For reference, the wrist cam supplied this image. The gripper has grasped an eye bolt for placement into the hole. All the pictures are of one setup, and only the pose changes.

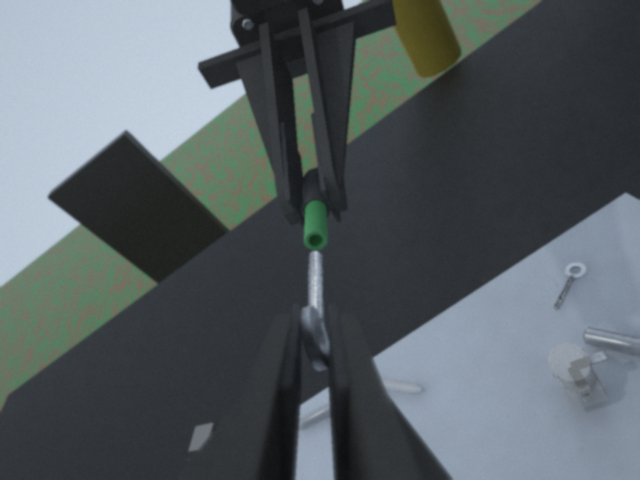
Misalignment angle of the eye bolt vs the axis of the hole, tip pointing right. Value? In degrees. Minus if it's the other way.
0.0

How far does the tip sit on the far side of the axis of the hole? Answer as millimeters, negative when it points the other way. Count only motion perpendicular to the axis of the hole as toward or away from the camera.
0

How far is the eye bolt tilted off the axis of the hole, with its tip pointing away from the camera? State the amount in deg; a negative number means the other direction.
0.0

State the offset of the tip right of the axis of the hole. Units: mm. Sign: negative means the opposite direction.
0

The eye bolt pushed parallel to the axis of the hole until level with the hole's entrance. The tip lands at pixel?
(315, 240)

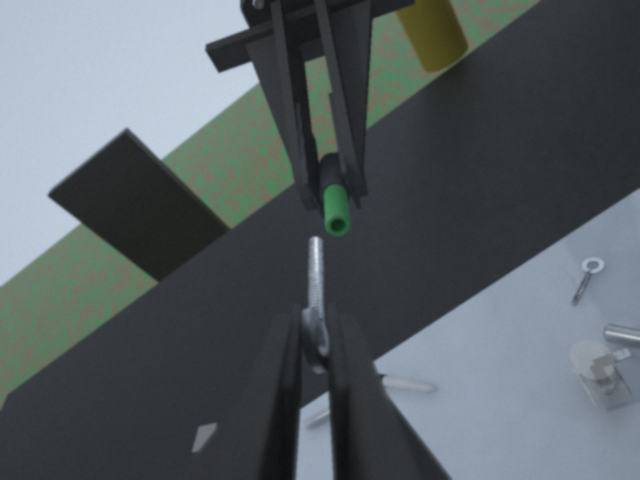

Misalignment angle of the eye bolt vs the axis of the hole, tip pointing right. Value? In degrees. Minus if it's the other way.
+0.6

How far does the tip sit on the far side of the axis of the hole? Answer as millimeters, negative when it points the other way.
+3

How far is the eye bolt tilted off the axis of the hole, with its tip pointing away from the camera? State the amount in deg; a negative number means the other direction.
-9.0

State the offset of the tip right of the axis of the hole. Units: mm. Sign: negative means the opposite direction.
-6

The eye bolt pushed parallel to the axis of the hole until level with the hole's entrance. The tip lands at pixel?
(316, 236)

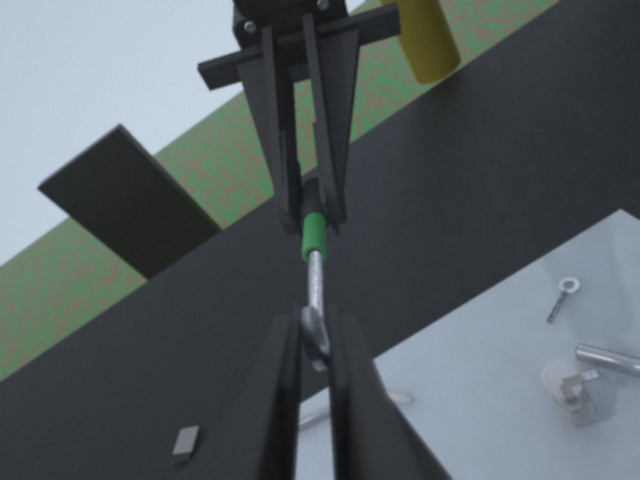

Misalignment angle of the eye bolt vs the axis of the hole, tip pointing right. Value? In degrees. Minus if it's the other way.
0.0

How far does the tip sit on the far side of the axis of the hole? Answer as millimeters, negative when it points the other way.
-2

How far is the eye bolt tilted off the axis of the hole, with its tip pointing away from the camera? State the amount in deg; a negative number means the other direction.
0.0

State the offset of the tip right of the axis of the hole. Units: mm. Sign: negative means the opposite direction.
0

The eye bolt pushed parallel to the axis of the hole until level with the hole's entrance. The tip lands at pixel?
(315, 249)

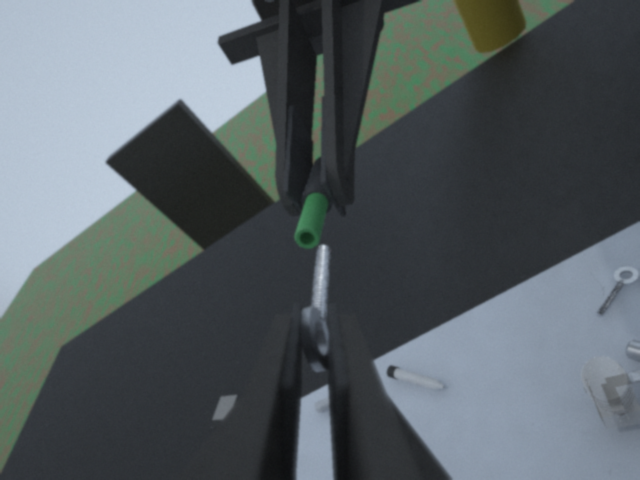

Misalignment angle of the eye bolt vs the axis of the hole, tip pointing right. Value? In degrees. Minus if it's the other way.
-3.6

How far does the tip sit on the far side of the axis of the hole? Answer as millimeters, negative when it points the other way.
+2

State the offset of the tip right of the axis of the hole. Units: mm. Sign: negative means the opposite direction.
+5

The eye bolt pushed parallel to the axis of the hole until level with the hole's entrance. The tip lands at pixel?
(324, 248)

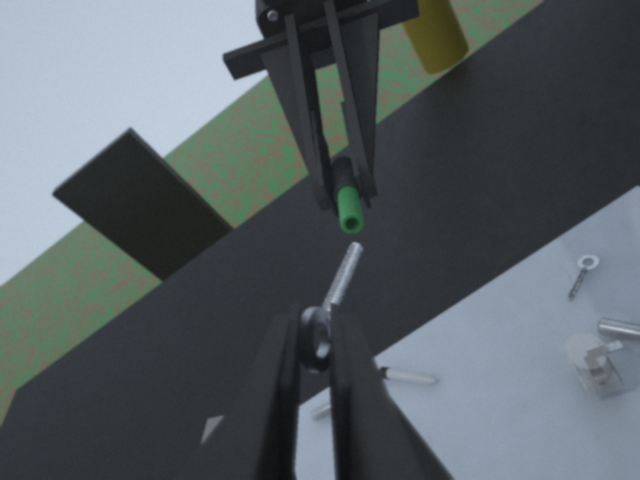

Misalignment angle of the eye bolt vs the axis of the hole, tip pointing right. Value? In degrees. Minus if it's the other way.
+19.7

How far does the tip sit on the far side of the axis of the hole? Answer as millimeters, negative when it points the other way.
-1

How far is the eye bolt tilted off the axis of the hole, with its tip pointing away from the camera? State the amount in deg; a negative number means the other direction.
-3.9

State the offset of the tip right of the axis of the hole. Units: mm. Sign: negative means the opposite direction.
0

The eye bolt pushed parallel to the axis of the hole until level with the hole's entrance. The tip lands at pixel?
(352, 220)

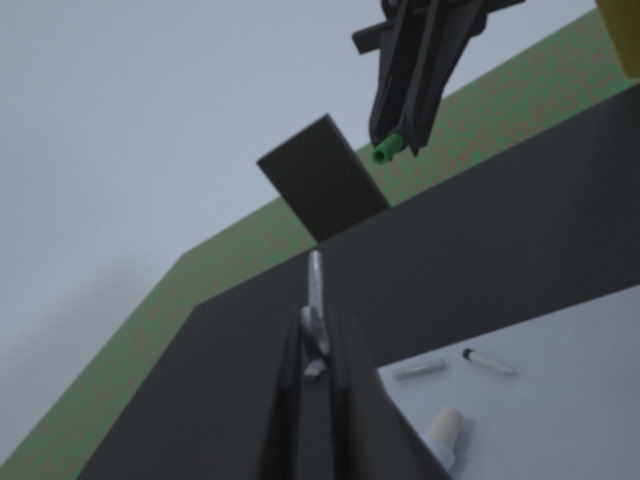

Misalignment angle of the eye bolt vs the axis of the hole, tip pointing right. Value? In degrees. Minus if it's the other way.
-25.6

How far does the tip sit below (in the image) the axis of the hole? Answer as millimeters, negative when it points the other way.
+9

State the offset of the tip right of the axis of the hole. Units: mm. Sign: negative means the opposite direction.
+4

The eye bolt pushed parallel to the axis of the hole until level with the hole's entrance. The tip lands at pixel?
(388, 178)

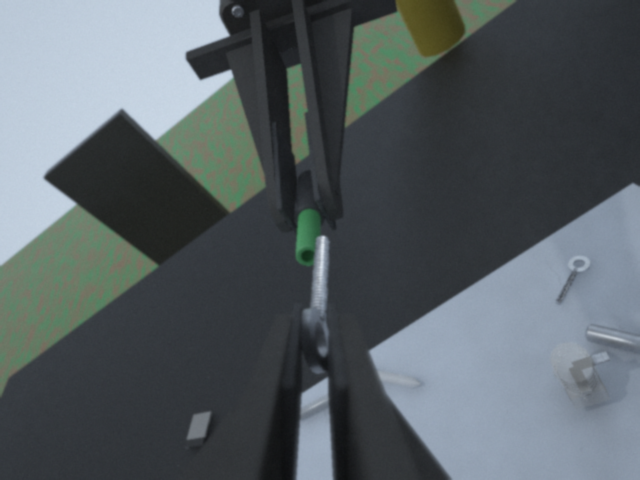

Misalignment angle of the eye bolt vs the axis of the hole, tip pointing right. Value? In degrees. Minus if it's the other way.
+3.1

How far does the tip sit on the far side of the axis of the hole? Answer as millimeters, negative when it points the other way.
-5

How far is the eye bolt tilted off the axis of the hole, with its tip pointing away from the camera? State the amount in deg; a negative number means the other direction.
-6.8

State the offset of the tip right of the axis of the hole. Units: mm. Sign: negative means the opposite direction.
+4

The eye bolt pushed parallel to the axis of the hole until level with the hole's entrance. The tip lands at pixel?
(322, 240)

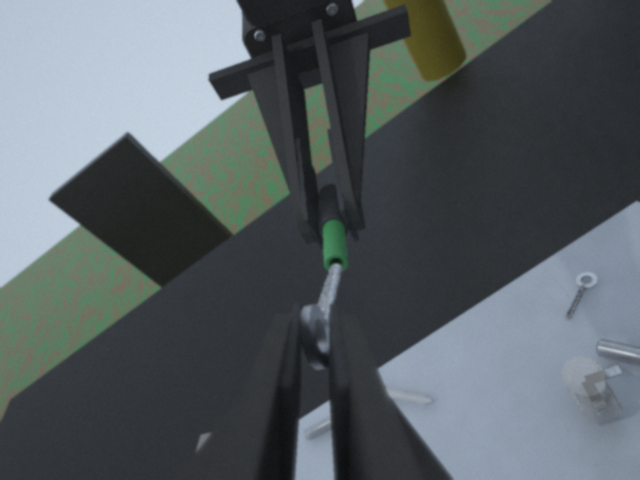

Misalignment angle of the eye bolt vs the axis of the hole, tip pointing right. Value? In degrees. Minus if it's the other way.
+9.2

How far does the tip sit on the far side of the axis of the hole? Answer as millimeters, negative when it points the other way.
0

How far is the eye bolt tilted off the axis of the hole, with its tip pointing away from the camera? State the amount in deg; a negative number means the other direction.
+7.9

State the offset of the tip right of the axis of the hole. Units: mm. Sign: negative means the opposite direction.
0

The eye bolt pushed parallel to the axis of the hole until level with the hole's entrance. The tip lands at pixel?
(336, 263)
